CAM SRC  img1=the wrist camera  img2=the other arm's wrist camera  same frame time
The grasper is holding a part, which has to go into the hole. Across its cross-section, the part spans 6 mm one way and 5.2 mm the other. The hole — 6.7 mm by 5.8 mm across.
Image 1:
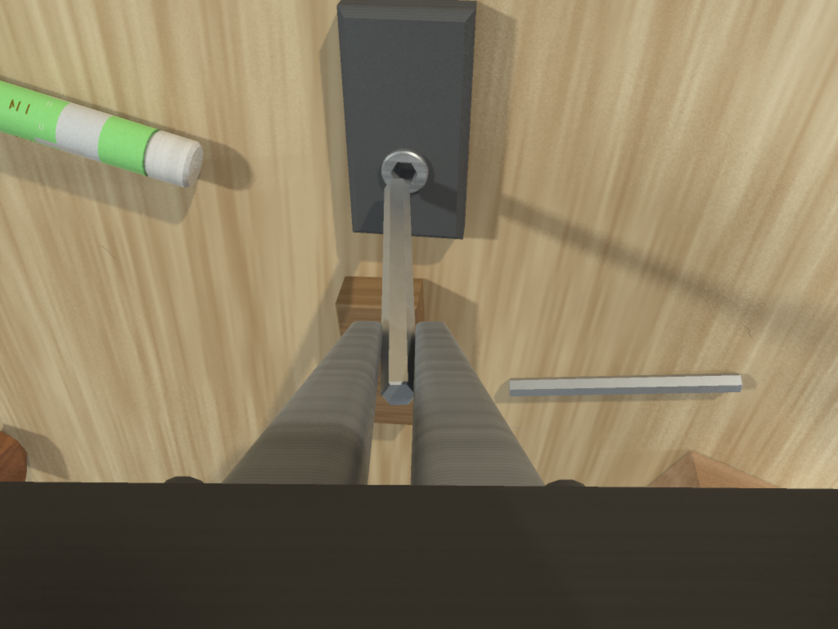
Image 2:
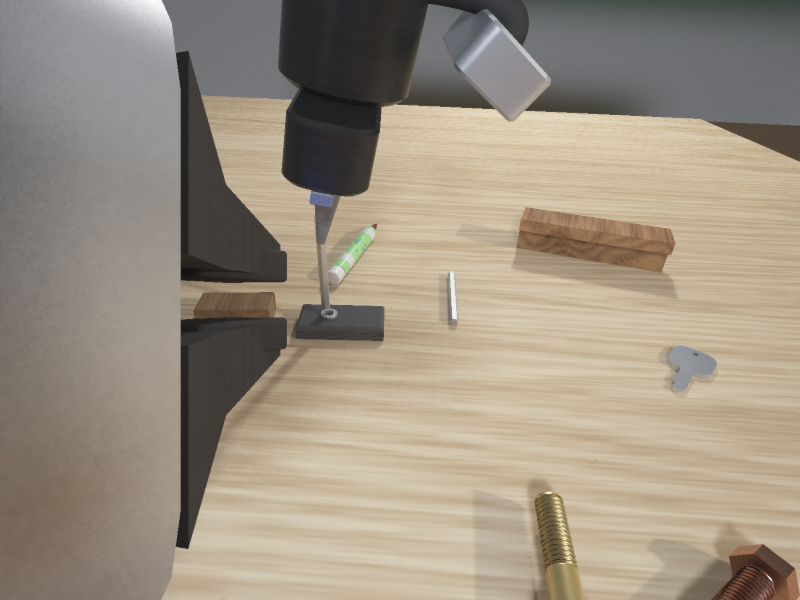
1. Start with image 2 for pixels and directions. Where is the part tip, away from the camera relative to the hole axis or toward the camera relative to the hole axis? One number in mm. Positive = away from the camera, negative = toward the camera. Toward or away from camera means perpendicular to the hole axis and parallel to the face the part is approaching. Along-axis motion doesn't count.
1.6
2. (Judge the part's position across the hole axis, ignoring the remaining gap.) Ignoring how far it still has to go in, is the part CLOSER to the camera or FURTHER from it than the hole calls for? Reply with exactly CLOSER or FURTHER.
FURTHER
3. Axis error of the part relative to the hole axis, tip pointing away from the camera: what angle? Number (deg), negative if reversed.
8
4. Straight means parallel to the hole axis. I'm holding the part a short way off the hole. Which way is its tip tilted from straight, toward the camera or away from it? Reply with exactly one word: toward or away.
away
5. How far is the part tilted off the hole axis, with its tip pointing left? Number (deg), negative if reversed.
-1
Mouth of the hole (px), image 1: [404, 173]
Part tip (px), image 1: [396, 187]
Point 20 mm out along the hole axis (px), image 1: [391, 216]
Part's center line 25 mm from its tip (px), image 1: [397, 244]
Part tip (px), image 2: [325, 307]
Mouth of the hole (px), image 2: [328, 312]
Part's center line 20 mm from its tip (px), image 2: [324, 283]
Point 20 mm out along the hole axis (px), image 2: [327, 286]
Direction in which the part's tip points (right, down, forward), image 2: [-0.04, 0.76, 0.65]
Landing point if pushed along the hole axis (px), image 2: [326, 311]
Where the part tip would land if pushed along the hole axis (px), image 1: [399, 180]
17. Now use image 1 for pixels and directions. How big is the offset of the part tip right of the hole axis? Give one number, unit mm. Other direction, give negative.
-0.7
